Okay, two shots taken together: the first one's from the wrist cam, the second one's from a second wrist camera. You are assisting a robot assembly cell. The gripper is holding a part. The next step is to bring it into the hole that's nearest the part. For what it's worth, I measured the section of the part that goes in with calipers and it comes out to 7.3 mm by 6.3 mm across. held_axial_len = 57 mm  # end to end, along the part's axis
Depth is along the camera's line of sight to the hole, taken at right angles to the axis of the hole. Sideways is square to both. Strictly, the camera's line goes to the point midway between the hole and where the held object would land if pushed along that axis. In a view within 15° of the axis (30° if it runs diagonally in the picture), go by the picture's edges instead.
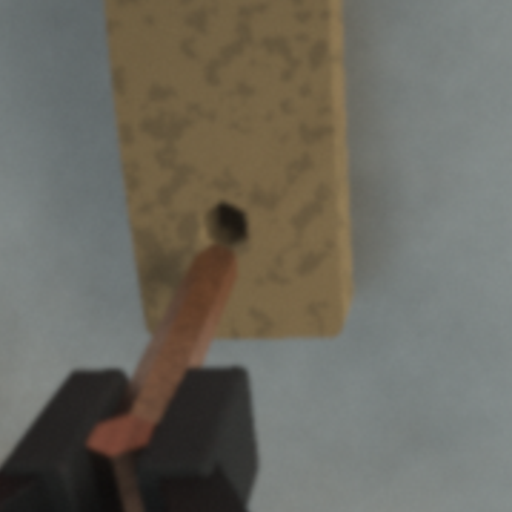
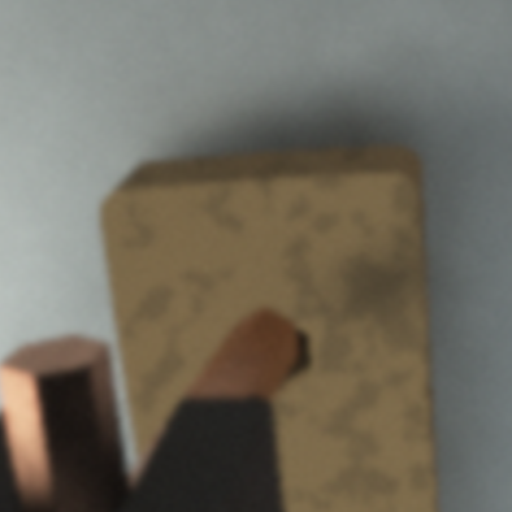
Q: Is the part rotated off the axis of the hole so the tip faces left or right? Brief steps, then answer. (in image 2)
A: Tip at [268, 337]
10 mm back along its center line: [245, 372]
If it were straight, that would be at [253, 375]
The difference has a component of 9.1 px left
At about 10.07 px/mm, that's 9.1 / 10.07 = 0.9 mm
Its rear end leans asin(0.9 / 10) = 5° that way, so its tip points right
Final answer: right
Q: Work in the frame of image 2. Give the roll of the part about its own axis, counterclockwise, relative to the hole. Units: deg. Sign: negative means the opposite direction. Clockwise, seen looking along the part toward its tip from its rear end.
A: -1
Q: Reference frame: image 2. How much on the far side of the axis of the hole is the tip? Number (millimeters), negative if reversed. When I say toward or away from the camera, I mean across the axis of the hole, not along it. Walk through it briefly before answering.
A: Image 2: tip at [268, 337], hole at [279, 353]
Image 1: tip at [217, 263], hole at [224, 226]
Let g be the gap along the axis, d the offset away from image 2's camera, and s the offset to the right in image 2
s ≈ -1.8 mm
In image 2 it looks -1.2 mm out along the axis: 0.4 g + 0.91 d + 0.01 s = -1.2
In image 1 it looks 5.0 mm out along the axis: 0.4 g - 0.86 d + 0.32 s = 5.0
Solving: g = 5.7 mm, d = -3.8 mm
Final answer: -3.8
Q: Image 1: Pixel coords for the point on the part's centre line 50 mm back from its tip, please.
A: [135, 446]
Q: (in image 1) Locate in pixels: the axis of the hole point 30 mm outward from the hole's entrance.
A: [163, 299]
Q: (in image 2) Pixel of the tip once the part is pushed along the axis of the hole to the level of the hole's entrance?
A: [275, 317]
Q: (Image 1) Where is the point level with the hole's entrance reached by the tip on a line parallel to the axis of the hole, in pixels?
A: [227, 251]
